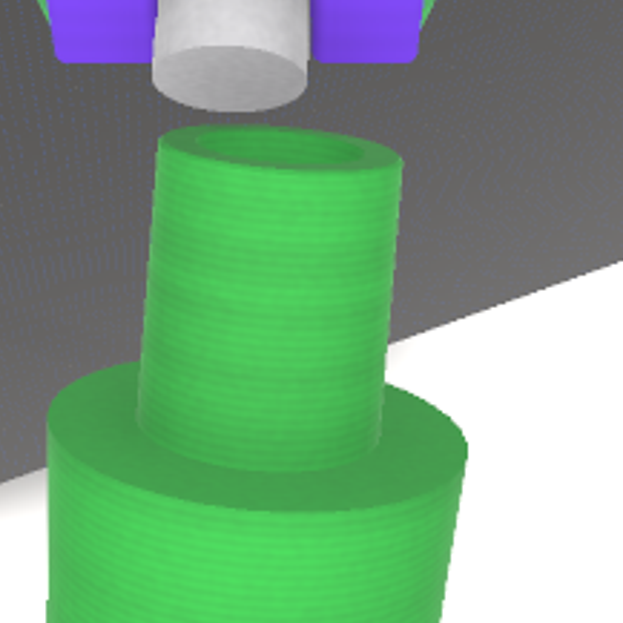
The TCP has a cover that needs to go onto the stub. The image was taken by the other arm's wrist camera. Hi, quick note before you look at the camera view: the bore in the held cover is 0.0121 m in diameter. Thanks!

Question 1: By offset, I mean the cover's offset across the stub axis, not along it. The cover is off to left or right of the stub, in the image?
Right

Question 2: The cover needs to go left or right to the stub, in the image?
Left

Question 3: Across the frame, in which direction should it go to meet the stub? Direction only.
left

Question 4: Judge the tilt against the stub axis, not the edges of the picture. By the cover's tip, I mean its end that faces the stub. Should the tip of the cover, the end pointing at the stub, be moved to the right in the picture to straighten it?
No

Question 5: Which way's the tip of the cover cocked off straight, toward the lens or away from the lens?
Toward

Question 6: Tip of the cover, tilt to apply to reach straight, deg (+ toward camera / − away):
-33°

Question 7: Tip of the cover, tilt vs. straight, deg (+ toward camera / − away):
33°
